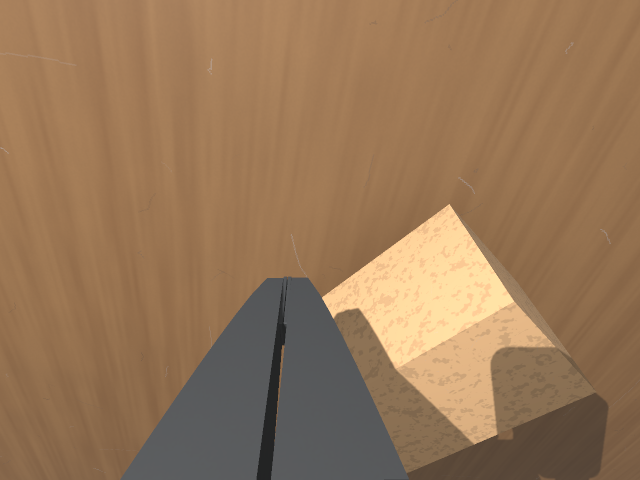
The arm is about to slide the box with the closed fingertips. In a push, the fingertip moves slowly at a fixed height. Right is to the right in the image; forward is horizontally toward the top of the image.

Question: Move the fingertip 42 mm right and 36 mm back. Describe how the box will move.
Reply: It slides along with almost no turn.

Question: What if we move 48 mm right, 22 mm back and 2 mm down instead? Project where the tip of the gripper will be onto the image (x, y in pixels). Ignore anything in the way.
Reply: (429, 329)

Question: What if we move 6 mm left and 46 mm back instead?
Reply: (277, 380)

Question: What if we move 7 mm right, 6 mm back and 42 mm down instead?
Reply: (312, 233)

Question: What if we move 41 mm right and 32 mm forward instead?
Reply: (437, 194)

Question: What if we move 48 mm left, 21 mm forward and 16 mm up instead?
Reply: (81, 263)
